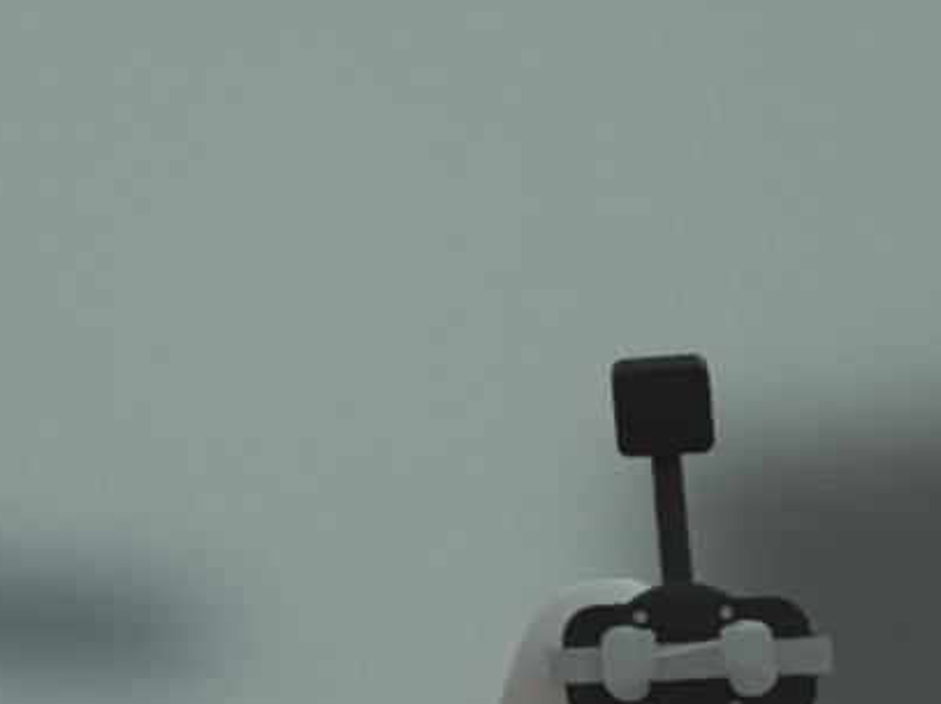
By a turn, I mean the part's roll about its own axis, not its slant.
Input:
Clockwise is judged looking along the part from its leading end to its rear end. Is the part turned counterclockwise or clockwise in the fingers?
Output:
counterclockwise
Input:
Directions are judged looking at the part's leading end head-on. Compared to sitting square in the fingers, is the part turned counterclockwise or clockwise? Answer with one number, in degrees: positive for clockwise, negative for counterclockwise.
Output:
-8.4
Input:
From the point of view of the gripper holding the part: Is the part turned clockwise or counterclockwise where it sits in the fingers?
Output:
clockwise
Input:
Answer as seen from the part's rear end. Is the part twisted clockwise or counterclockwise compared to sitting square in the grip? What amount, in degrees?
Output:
clockwise, 8.4 deg
